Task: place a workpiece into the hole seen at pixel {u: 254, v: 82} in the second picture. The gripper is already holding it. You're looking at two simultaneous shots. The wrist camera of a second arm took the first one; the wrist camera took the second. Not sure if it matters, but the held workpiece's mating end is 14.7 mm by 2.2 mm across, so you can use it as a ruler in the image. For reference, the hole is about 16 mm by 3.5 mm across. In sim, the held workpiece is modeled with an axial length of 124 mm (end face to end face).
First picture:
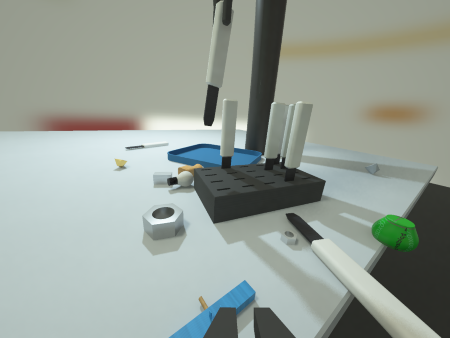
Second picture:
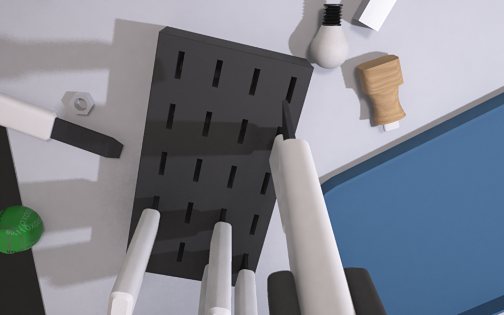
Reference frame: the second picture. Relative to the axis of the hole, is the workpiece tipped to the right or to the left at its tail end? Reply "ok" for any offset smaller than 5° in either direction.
ok
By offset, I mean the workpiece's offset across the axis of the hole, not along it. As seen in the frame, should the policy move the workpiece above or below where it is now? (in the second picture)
Below
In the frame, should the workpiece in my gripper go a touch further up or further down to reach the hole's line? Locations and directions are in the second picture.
down
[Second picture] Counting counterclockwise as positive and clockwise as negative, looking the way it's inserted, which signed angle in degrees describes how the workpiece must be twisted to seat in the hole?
-15°
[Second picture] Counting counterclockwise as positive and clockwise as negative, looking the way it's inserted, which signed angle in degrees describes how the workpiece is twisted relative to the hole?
15°
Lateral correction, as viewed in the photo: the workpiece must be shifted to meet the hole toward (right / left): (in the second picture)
Left
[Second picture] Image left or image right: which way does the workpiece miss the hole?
Image right
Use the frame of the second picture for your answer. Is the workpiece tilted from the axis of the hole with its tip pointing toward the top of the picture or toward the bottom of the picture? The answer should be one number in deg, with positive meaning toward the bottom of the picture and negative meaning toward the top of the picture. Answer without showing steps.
-7
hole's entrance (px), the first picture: [211, 175]
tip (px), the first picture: [207, 126]
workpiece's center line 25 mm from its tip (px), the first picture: [210, 105]
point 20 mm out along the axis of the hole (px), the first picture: [211, 160]
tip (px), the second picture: [283, 109]
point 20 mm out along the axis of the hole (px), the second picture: [256, 90]
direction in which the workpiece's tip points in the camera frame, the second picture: [-0.01, -0.49, 0.87]
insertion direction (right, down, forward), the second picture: [-0.04, -0.38, 0.92]
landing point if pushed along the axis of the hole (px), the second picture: [271, 80]
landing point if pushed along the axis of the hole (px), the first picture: [206, 172]
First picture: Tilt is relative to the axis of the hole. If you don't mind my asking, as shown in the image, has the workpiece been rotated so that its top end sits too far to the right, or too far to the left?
Its top end sits 7° too far to the right.
